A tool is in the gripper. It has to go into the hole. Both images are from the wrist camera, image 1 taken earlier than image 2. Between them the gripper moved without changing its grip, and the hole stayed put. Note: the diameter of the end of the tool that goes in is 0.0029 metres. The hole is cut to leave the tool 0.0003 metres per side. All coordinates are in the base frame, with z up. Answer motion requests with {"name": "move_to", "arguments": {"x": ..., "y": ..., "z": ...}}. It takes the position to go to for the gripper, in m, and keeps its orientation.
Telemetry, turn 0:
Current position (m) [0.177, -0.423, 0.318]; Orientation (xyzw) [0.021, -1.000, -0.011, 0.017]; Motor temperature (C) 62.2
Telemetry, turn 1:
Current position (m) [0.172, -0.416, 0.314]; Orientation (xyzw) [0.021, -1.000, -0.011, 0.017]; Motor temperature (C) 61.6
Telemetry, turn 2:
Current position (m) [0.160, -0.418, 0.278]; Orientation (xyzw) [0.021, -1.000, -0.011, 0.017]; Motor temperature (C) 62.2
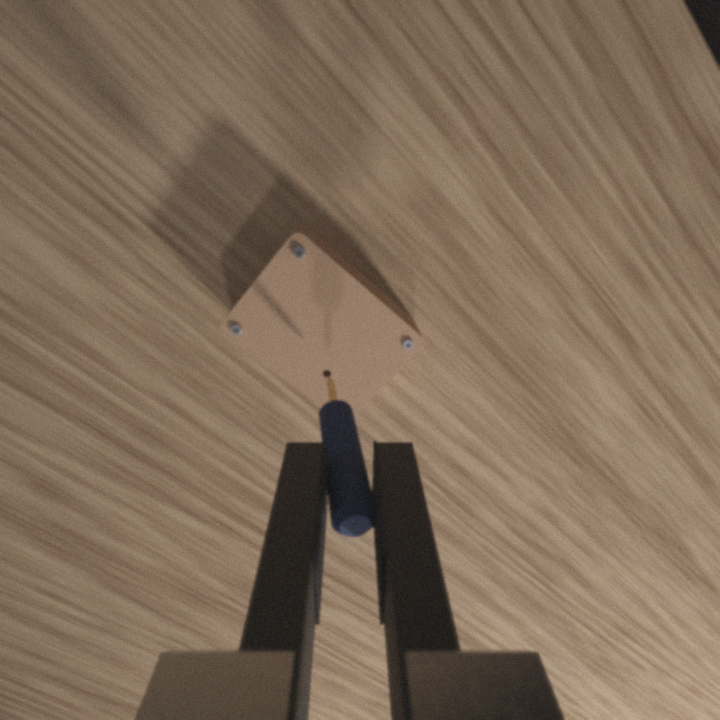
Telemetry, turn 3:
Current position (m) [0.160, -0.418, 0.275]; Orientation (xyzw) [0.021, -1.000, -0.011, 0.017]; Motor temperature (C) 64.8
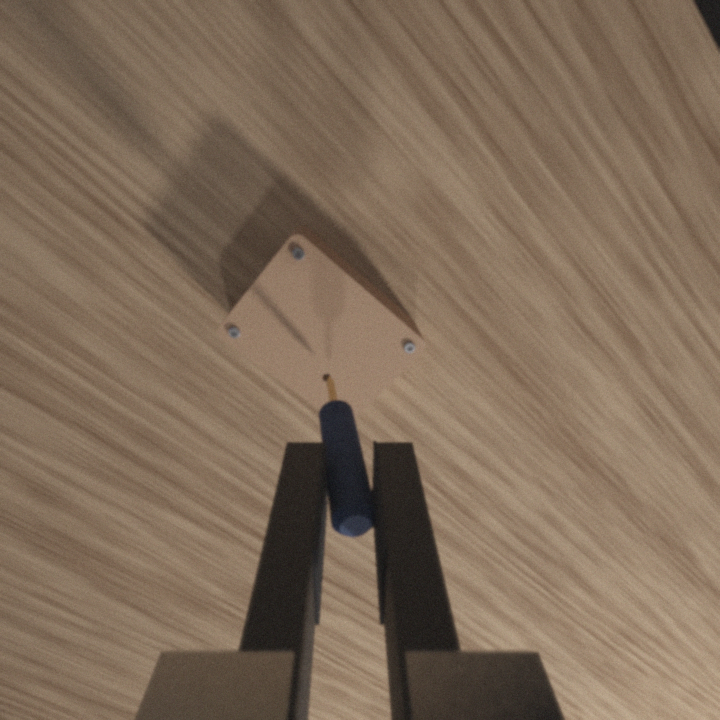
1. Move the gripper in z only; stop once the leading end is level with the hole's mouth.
{"name": "move_to", "arguments": {"x": 0.160, "y": -0.418, "z": 0.270}}
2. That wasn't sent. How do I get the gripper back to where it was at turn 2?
{"name": "move_to", "arguments": {"x": 0.160, "y": -0.418, "z": 0.278}}
